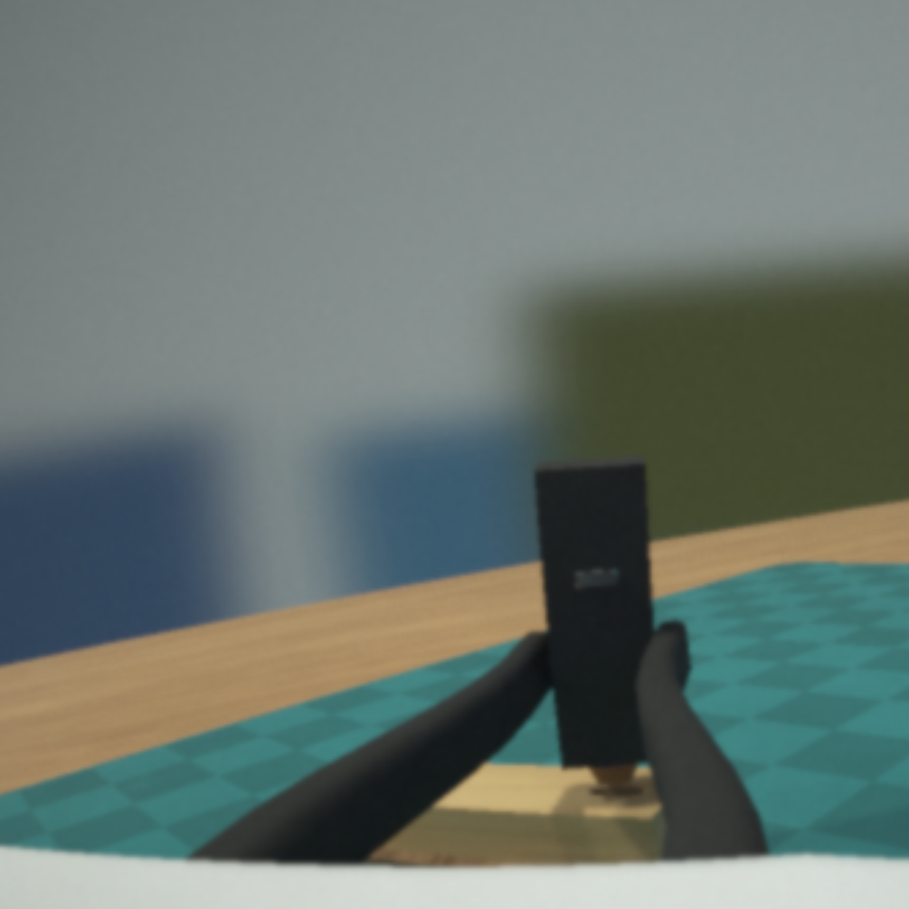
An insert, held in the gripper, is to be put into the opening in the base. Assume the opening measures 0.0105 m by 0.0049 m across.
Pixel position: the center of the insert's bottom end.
(614, 781)
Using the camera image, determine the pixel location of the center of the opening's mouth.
(617, 790)
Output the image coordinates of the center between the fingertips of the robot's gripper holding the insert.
(608, 650)
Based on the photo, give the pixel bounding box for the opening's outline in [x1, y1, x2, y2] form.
[590, 785, 644, 795]
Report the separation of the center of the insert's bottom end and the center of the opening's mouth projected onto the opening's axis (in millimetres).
2
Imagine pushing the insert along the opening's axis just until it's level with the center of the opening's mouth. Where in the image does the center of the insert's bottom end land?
(616, 790)
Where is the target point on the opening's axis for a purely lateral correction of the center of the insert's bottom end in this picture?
(615, 781)
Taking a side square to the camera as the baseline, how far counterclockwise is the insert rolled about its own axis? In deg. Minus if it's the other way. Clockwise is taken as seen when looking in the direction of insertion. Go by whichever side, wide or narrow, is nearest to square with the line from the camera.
-1
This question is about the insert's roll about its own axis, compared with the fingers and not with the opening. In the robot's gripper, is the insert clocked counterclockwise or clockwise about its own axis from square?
Counterclockwise
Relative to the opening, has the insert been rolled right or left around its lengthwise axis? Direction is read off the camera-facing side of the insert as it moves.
Right
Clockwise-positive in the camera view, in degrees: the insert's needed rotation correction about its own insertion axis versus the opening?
24°
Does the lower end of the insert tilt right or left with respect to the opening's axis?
Left
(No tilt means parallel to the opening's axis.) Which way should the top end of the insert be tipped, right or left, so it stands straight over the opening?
It should be tipped left.
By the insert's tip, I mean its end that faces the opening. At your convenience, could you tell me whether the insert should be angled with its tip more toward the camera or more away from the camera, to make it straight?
Toward
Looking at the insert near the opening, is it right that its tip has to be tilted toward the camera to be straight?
Yes
